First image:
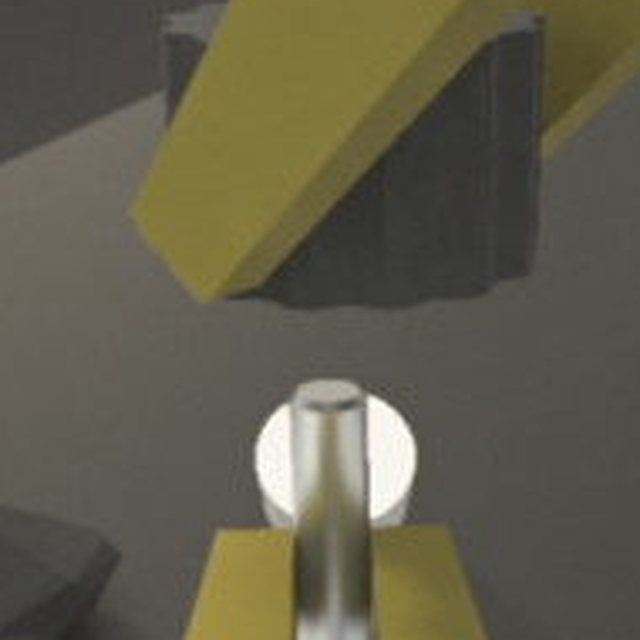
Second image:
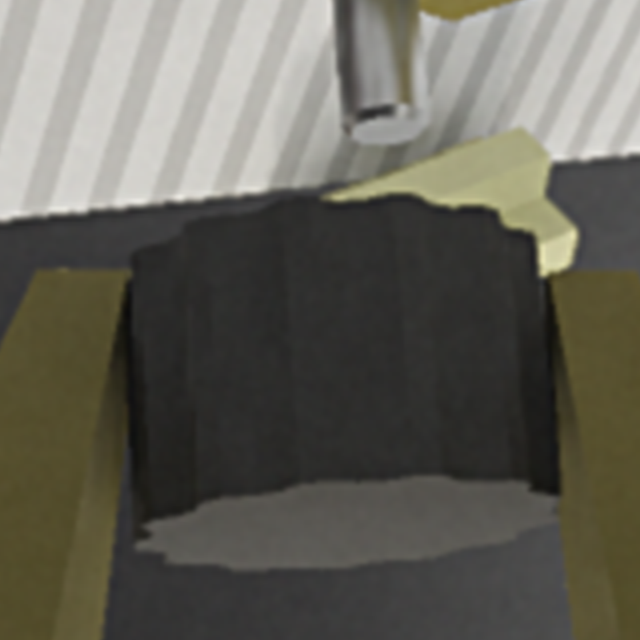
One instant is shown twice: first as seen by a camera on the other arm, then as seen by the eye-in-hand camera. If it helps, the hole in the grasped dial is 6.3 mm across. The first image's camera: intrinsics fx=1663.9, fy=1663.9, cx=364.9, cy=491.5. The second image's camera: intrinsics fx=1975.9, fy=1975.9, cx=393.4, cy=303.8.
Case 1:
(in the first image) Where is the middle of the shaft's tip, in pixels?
[328, 390]

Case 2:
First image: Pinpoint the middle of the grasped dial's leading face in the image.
[355, 255]

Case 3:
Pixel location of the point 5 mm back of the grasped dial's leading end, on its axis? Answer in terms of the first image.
[354, 189]

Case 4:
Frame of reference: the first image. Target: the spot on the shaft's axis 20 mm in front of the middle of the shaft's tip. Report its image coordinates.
[321, 121]

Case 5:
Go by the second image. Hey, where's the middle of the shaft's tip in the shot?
[386, 131]

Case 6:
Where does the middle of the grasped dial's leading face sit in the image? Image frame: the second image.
[331, 268]

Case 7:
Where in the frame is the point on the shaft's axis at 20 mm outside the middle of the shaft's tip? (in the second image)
[412, 422]

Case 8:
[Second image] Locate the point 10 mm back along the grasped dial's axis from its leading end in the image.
[343, 417]

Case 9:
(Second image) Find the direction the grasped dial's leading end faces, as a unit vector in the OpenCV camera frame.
[-0.09, -0.95, 0.30]

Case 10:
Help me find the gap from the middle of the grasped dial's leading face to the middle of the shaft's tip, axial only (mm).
9.3 mm

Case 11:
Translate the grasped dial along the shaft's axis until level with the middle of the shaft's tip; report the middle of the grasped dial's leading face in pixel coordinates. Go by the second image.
[321, 136]

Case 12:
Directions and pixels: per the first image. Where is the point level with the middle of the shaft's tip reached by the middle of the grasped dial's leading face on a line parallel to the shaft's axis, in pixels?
[357, 373]
